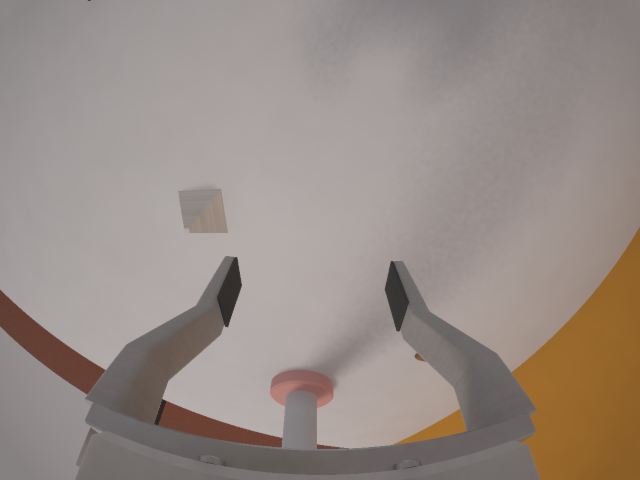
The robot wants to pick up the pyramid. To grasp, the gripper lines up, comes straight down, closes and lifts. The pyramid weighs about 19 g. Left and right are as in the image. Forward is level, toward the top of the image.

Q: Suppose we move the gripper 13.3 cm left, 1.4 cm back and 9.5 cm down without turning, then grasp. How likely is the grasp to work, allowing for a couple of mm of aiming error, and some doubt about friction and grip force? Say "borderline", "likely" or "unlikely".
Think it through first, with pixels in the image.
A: Open fingertips: [127, 213] and [182, 213]
Their height above the table: 2.3 cm
Way in: a finger hits the pyramid at [184, 226].
Answer: unlikely
